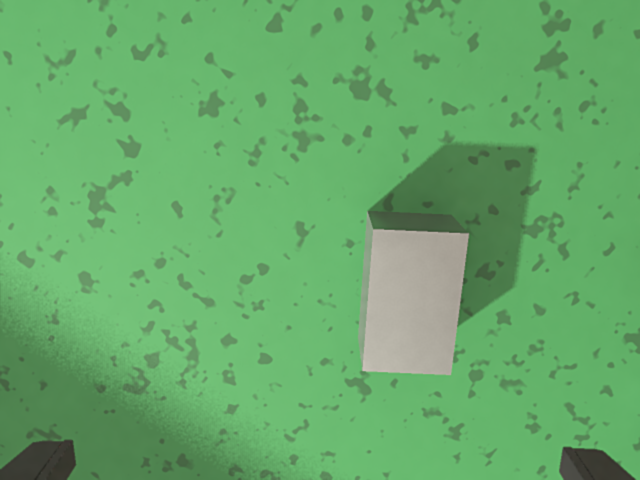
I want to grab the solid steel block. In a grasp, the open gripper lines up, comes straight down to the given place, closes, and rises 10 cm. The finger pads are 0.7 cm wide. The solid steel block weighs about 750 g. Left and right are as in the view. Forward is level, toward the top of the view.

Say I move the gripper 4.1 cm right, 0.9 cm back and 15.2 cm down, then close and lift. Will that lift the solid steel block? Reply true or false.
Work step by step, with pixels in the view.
Open fingertips: (294, 266) and (515, 269)
Their height above the table: 0.9 cm
Way in: clear.
The fingers overlap it by 2.5 cm from their tips.
Width at the pads: 4.1 cm
Once gripped, the pads press on it head-on.
Weight: about 750 g
Center of mass: (408, 290), 0.9 cm horizontally from the middle of where it's gripped
The pads can hold that.
Answer: true
